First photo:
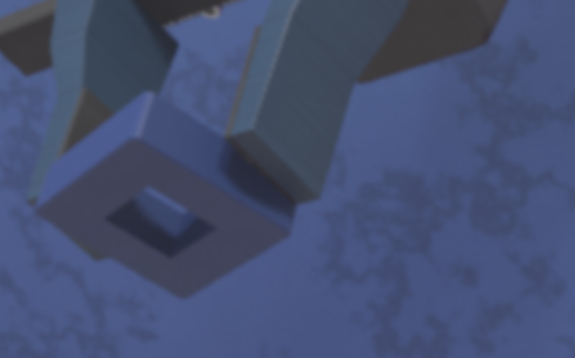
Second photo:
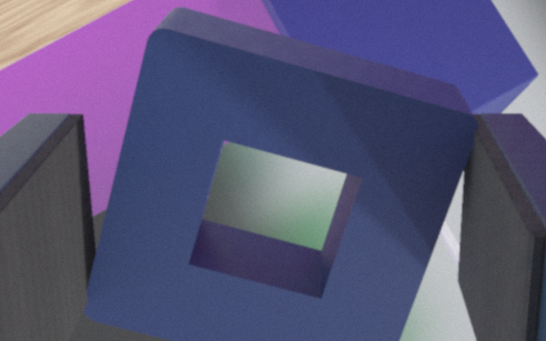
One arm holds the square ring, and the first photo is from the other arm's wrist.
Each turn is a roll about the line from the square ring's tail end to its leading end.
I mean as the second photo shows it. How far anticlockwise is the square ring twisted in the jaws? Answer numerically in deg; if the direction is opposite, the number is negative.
-16
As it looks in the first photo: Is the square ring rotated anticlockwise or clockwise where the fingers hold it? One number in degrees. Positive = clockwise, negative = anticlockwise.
-16
